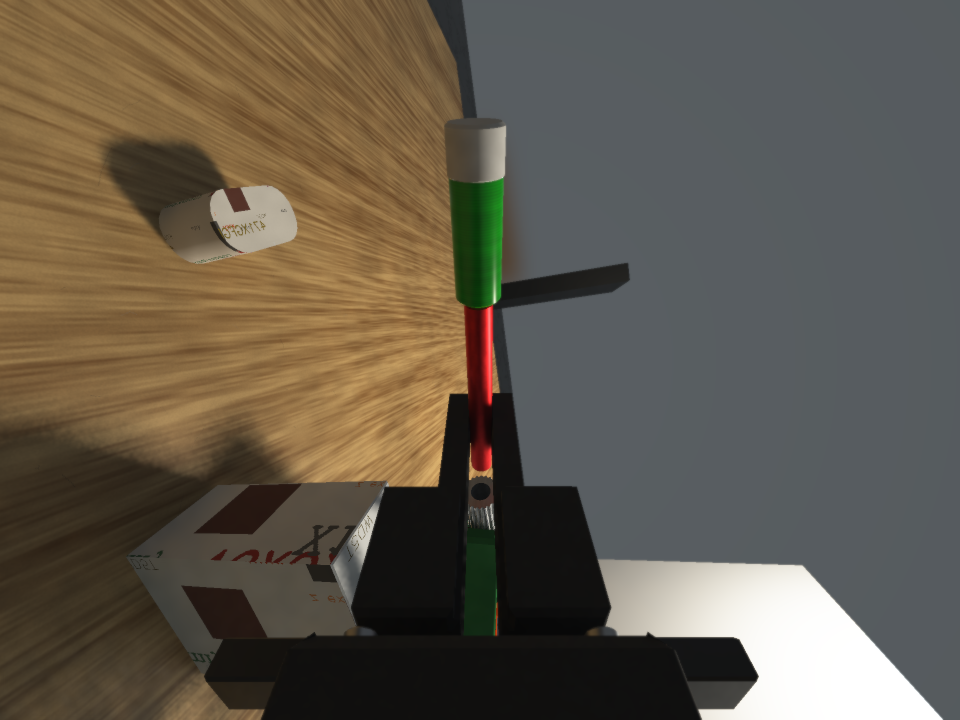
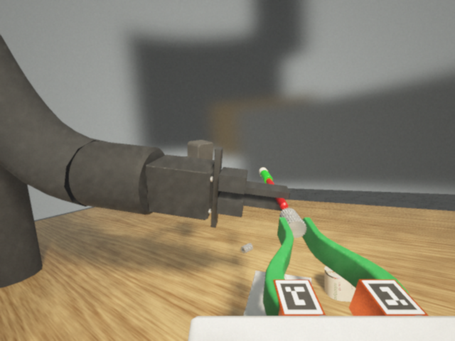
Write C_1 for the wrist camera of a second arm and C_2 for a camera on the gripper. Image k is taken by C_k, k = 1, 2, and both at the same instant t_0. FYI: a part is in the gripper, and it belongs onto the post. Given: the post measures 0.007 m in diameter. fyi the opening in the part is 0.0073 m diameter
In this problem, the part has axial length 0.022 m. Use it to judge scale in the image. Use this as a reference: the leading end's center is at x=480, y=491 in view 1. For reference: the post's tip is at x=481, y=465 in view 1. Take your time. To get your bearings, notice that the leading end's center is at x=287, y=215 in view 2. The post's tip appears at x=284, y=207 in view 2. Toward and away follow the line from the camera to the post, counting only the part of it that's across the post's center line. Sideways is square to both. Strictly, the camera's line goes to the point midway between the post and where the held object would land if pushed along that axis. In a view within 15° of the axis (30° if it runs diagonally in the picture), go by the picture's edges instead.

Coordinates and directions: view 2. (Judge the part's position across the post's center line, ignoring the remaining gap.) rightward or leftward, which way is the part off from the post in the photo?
leftward
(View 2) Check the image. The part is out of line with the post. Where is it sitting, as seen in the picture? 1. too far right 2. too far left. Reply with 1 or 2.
2
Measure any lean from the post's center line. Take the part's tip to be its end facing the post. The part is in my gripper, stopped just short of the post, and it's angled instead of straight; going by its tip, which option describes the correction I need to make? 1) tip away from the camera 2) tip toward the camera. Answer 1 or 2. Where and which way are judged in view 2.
2
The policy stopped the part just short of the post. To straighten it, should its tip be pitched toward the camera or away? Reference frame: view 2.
Its tip should be pitched toward the camera.
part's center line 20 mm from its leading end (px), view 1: x=486, y=521
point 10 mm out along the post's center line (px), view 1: x=481, y=481
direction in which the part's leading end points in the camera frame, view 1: [-0.11, -0.81, -0.58]
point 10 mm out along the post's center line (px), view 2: x=288, y=212
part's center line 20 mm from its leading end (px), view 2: x=295, y=227
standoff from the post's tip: 13.8 mm
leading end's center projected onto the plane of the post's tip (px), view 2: x=283, y=207
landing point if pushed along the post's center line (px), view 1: x=480, y=469
